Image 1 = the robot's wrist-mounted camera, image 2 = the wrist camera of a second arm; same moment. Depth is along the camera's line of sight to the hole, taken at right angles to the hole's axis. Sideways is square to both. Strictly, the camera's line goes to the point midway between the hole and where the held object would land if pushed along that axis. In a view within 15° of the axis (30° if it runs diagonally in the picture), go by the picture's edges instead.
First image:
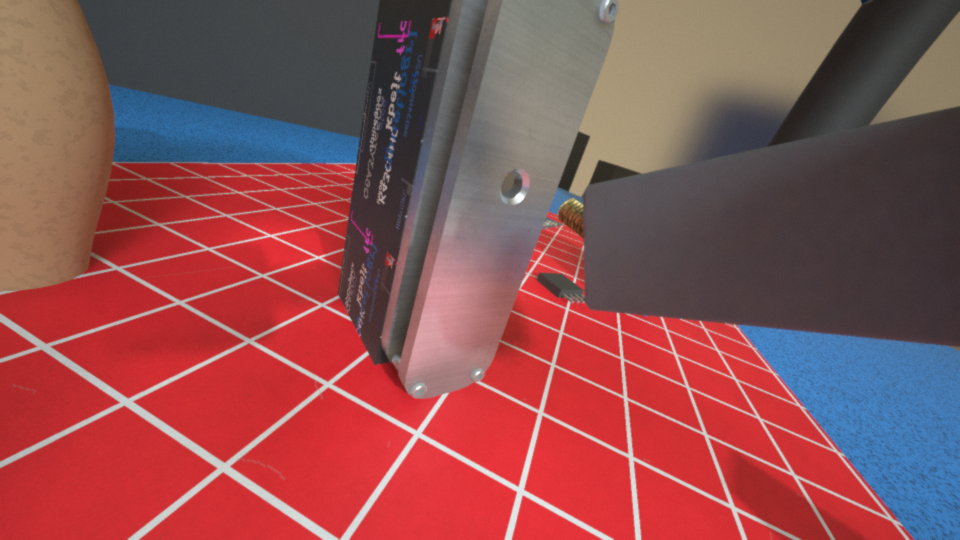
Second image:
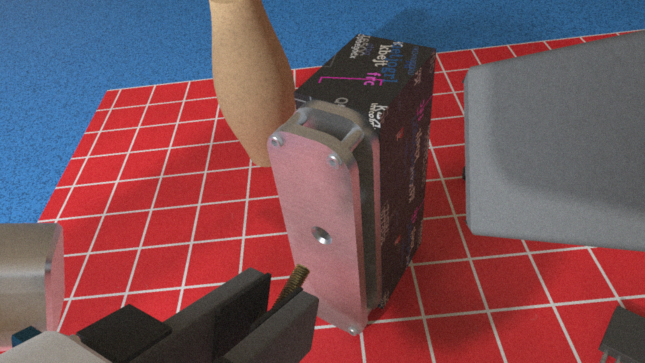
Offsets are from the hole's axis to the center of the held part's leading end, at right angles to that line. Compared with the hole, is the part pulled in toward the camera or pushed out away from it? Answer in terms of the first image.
Pushed out
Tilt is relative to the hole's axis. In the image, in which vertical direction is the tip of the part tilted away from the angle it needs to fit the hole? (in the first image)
Up
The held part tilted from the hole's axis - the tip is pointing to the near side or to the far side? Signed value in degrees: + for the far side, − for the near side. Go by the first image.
-5
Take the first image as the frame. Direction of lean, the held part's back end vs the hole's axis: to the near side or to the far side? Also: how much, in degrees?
Far side, 5°
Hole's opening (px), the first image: (515, 187)
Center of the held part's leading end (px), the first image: (566, 209)
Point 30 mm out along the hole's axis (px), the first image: (608, 232)
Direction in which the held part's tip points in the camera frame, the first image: [-0.53, -0.61, 0.59]
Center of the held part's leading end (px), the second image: (303, 268)
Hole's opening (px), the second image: (321, 235)
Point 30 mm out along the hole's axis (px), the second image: (276, 293)
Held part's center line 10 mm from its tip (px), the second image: (290, 291)
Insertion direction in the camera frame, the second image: [0.53, -0.62, 0.58]
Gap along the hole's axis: 16.3 mm
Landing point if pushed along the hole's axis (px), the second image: (326, 237)
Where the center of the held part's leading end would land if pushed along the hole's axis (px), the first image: (521, 188)
